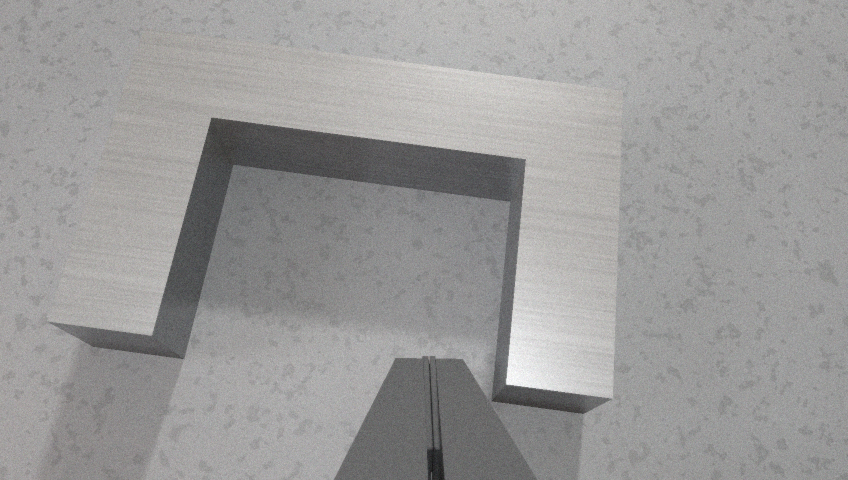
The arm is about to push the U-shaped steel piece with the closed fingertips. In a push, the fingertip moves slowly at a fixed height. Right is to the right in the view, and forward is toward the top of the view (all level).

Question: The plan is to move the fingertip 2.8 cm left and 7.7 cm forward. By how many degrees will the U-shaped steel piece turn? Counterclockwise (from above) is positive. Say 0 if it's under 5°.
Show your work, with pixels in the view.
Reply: The push goes from [428, 372] to [318, 70].
In the view, it goes mostly up.
The center of mass is at [365, 185].
The push's line passes through the center of mass.
Pushing up, through the center of mass, slides it with almost no turn.
Answer: 0

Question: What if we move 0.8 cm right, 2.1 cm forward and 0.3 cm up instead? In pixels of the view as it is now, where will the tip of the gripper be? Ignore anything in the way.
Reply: [462, 277]
